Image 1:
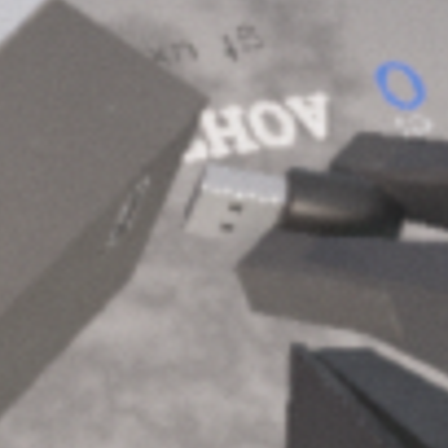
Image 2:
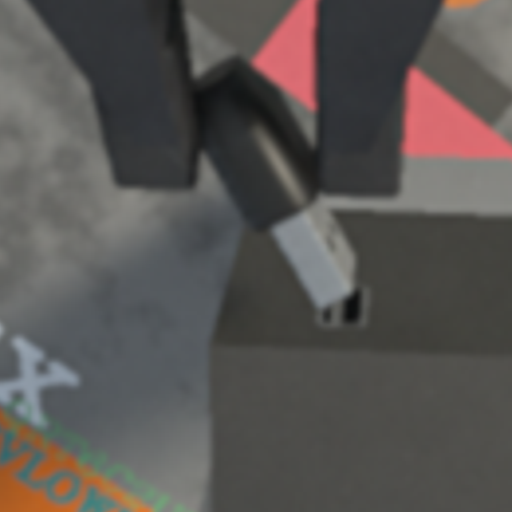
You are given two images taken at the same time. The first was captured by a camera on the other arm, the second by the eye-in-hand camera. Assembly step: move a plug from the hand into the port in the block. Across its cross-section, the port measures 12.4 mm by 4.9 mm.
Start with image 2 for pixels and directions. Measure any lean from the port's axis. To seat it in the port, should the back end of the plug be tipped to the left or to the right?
right
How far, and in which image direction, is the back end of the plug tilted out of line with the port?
30.2° to the left
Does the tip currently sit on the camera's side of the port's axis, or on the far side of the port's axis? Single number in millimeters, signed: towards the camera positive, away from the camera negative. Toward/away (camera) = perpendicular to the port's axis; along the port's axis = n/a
12.3
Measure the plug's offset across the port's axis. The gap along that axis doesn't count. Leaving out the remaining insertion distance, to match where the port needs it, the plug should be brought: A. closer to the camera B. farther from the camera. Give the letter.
B
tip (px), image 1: [193, 197]
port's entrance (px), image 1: [128, 213]
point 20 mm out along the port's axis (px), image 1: [236, 289]
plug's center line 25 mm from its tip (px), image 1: [364, 229]
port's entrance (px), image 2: [343, 305]
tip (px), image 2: [337, 282]
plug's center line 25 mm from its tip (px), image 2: [233, 104]
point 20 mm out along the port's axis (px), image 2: [347, 159]
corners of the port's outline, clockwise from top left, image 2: [326, 287], [363, 288], [360, 325], [322, 323]
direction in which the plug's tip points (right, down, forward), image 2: [0.48, 0.80, 0.36]
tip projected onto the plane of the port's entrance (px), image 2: [336, 344]
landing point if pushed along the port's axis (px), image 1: [148, 166]
